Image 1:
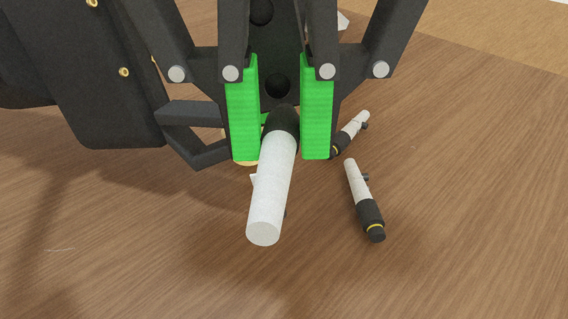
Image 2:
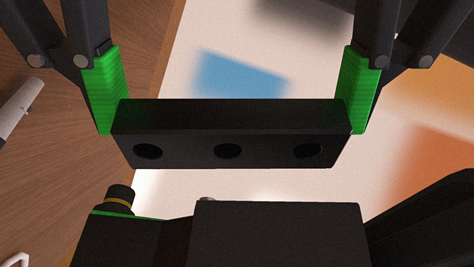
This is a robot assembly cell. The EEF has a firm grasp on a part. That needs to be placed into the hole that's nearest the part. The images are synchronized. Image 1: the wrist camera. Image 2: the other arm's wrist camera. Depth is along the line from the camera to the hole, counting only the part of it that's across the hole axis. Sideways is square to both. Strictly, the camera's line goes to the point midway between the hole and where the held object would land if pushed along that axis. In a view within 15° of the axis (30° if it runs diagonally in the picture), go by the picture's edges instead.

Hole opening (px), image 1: [277, 86]
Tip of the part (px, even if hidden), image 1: [285, 113]
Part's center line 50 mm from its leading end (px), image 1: [270, 190]
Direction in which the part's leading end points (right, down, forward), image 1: [0.09, -0.54, 0.83]
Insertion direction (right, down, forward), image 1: [-0.01, -0.48, 0.88]
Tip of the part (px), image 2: [122, 190]
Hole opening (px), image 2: [147, 151]
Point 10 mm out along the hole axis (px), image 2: [143, 175]
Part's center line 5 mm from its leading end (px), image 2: [117, 203]
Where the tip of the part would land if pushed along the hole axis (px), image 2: [131, 154]
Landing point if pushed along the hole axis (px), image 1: [284, 100]
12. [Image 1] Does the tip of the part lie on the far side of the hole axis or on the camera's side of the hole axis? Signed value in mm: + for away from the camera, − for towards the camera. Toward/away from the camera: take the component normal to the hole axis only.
6.3
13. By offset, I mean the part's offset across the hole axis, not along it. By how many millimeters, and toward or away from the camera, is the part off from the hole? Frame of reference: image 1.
6.3 mm away from the camera.
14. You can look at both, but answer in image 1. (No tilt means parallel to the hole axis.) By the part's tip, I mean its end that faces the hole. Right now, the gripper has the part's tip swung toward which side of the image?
Right
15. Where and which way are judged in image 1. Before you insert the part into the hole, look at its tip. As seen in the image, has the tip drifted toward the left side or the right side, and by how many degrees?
The right side, 6 degrees
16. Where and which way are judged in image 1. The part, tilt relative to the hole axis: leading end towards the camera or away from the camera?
Towards
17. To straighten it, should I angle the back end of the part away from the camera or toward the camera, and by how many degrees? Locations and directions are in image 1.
Toward the camera, 4 degrees
